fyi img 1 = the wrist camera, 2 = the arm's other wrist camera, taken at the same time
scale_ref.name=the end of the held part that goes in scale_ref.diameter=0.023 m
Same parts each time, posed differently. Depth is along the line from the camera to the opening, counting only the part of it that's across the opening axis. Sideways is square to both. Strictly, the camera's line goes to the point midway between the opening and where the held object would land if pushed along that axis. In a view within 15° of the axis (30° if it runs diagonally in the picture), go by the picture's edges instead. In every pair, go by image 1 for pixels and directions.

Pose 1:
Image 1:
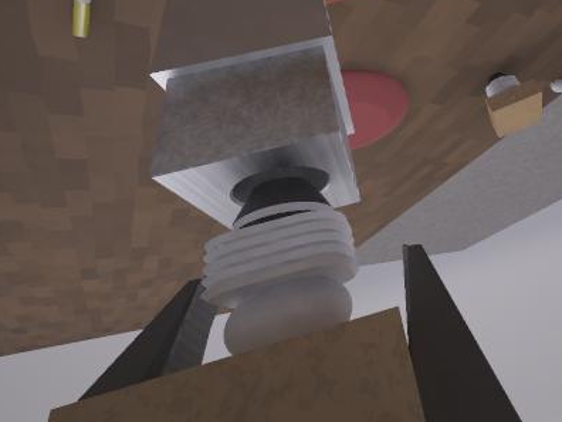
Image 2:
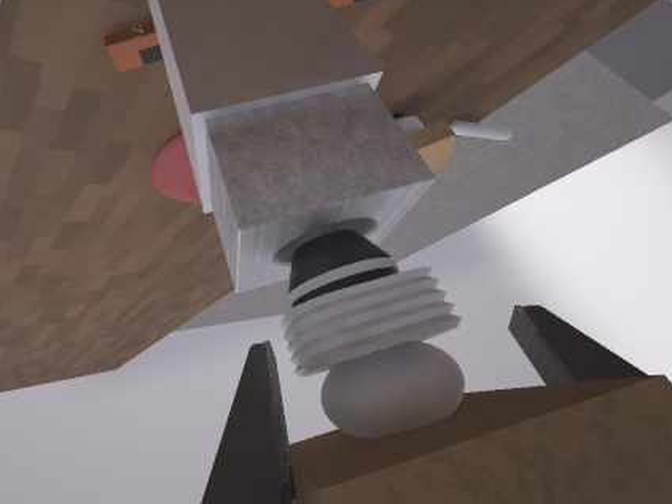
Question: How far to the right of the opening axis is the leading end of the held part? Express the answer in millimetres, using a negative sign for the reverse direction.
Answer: -0.1
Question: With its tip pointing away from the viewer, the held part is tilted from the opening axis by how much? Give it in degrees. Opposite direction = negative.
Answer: 0.1
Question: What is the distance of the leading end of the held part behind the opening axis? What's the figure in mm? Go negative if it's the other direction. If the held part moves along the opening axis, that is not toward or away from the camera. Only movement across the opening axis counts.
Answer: 0.1
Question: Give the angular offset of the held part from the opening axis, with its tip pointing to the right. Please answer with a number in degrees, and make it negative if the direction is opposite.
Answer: 0.0
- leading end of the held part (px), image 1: [282, 190]
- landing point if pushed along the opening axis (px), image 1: [282, 189]
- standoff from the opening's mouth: 0.2 mm

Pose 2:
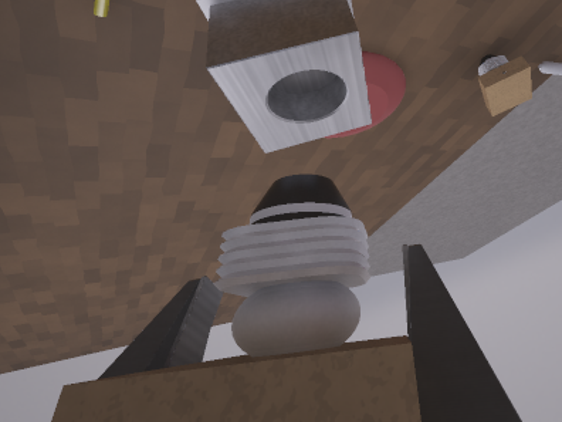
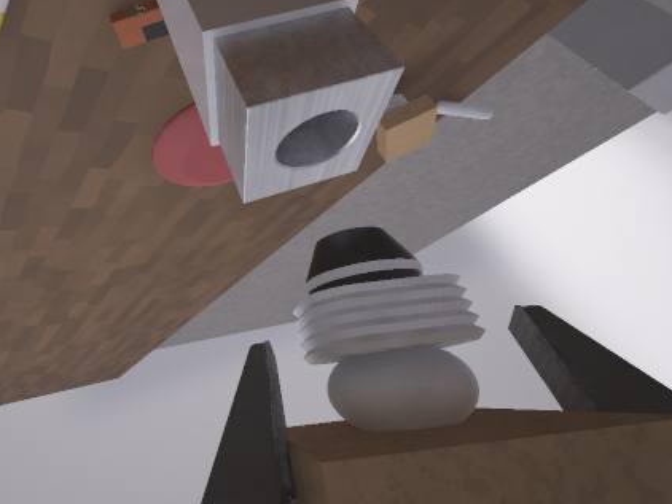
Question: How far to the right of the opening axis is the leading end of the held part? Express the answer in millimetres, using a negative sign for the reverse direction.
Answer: -5.1
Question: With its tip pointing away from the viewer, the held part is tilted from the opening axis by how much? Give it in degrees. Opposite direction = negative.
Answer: -4.7
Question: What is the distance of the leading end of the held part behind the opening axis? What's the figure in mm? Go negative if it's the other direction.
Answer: 1.5
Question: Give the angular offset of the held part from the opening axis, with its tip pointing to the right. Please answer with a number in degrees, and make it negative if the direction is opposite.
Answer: 10.0
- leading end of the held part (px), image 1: [303, 185]
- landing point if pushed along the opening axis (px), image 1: [291, 104]
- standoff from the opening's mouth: 25.8 mm

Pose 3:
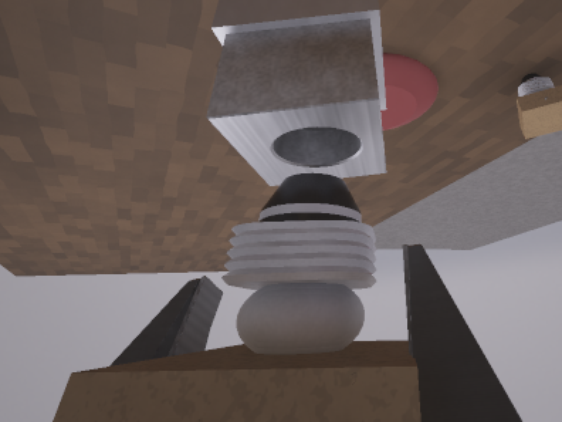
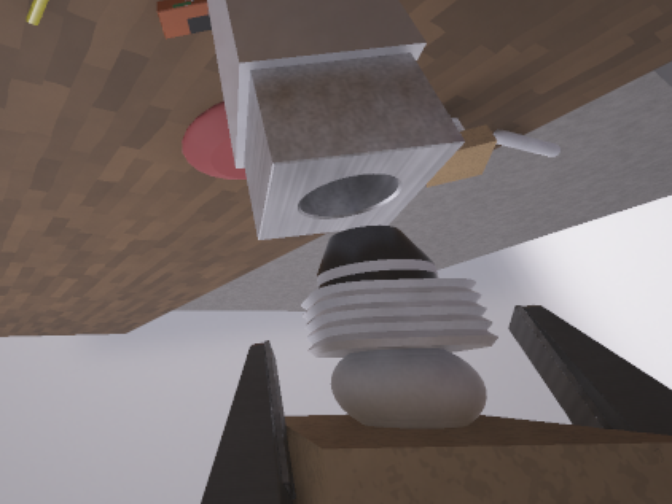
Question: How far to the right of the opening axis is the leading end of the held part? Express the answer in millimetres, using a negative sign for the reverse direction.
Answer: -0.7
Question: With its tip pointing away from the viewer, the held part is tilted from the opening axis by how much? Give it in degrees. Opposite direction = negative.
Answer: -2.1
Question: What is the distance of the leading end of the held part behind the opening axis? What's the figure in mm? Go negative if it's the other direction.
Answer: -1.7
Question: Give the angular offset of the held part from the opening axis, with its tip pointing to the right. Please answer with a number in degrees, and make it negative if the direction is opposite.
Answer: 4.1
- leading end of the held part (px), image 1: [314, 183]
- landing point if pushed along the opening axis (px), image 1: [315, 146]
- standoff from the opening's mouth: 10.0 mm

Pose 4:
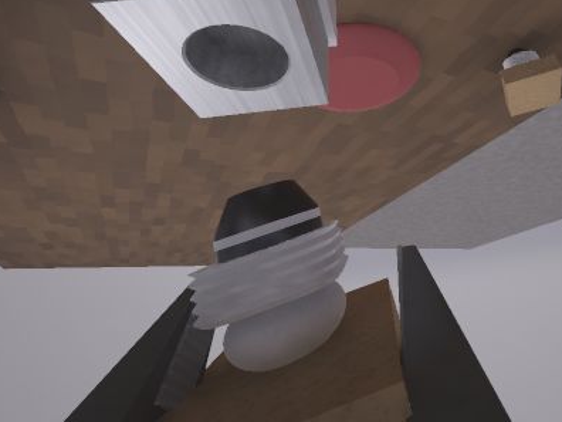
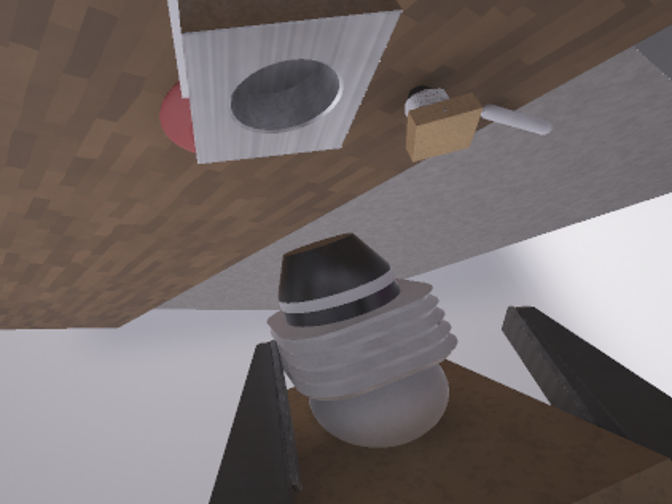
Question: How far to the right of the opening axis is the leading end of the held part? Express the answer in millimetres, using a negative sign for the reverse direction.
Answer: 9.2
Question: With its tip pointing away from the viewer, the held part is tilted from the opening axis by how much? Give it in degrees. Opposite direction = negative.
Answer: -12.2
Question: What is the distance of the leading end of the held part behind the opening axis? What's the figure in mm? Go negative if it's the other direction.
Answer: 13.8
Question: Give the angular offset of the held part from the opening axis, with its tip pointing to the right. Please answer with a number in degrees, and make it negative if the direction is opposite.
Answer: -17.9
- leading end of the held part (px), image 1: [262, 189]
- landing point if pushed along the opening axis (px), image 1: [272, 97]
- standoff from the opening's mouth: 25.8 mm

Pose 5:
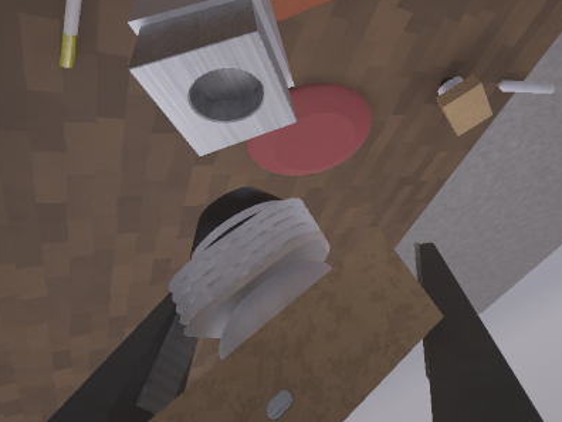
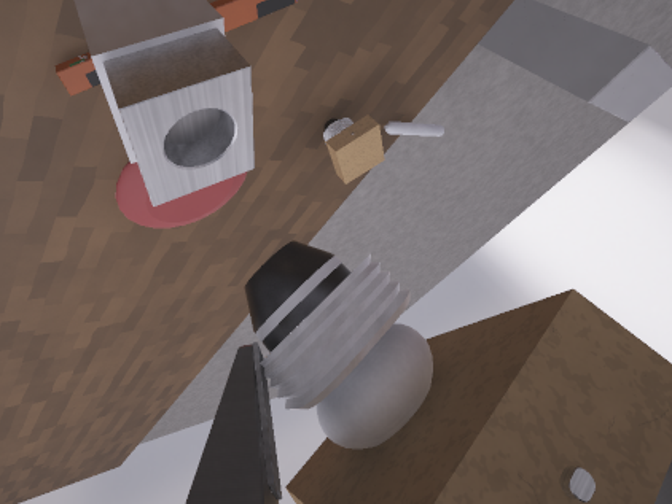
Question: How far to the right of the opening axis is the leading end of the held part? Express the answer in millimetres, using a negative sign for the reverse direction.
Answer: -0.9
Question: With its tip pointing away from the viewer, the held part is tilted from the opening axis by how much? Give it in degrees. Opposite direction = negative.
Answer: -5.2
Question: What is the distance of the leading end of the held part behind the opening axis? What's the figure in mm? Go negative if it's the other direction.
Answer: -1.6
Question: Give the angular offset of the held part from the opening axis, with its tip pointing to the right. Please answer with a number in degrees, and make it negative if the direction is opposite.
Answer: -19.4
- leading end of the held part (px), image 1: [230, 208]
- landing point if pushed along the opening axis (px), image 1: [225, 93]
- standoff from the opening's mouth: 44.4 mm
